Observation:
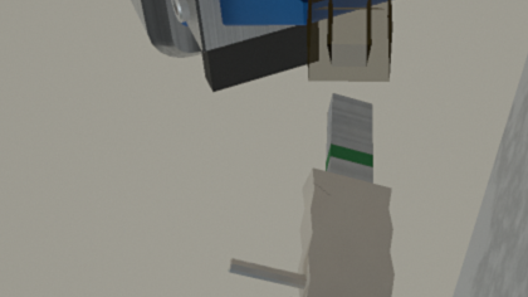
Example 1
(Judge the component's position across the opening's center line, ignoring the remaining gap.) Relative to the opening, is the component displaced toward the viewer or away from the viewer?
Toward the viewer
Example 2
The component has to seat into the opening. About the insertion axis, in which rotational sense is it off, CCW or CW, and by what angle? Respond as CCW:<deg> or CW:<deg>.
CW:20
